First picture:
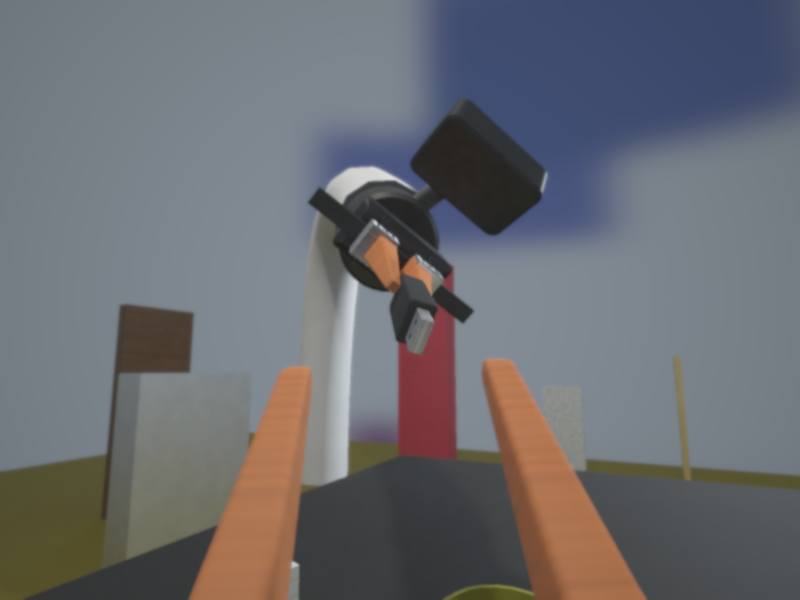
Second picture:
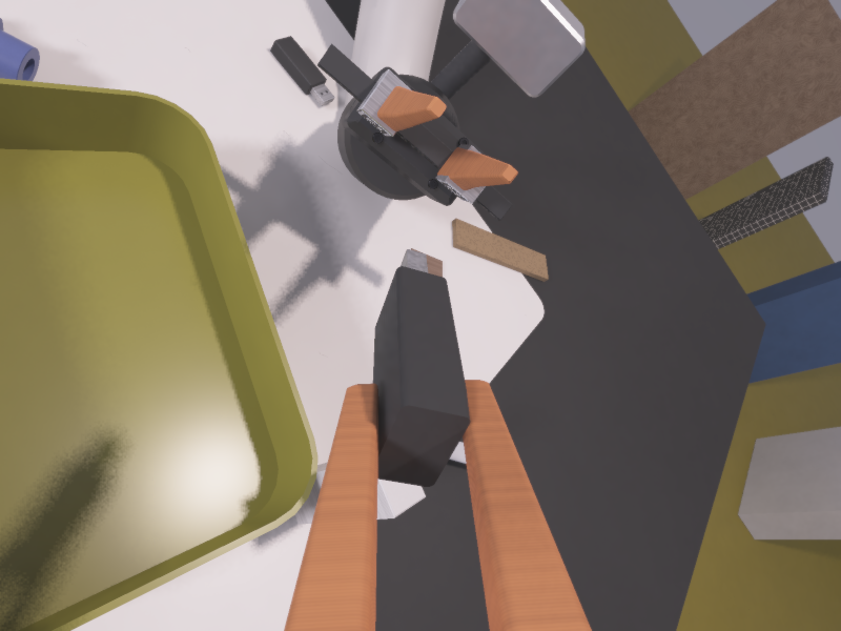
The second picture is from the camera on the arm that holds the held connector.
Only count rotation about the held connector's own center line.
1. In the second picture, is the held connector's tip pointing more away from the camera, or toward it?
Away
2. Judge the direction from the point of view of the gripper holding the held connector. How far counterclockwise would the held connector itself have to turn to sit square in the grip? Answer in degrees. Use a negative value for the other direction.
19.4
